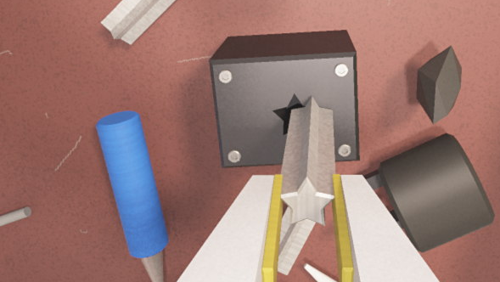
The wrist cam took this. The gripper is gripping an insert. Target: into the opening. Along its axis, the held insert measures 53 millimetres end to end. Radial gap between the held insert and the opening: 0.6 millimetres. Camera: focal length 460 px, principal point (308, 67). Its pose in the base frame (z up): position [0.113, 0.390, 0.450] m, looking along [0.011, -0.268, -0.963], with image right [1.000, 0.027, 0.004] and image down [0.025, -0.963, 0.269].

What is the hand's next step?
Tilt the insert's back end 2° nearer to the camera, pivoting on its tip. Turn it 3° anticlockwise, as seen from its back end. Move the insert 5.6 mm to the left and 0.7 mm further from the camera. Then slide it straight in.
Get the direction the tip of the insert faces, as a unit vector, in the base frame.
[0.03, 0.04, -1.00]
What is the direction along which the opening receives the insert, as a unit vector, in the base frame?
[0.00, 0.00, -1.00]
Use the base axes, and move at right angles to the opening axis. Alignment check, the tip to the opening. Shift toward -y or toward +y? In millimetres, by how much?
0.7 mm -y
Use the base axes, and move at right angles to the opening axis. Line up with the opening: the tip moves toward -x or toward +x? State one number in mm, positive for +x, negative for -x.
-5.6
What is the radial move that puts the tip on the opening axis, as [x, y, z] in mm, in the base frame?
[-5.6, -0.7, 0.0]
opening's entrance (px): (295, 116)
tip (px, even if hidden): (312, 115)
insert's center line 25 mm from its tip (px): (310, 149)
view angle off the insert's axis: 24°
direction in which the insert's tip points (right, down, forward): [0.03, -0.30, 0.95]
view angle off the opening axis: 22°
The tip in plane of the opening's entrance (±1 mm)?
yes
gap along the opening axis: 0.5 mm
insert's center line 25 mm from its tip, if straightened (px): (313, 146)
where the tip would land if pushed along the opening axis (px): (312, 114)
